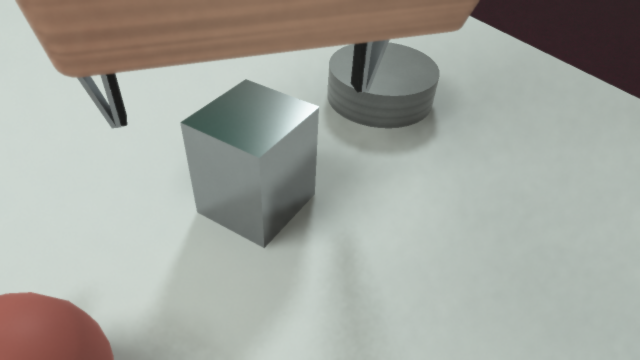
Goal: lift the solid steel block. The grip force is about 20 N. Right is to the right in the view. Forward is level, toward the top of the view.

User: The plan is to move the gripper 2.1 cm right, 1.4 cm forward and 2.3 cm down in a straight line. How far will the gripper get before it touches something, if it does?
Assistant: All the way
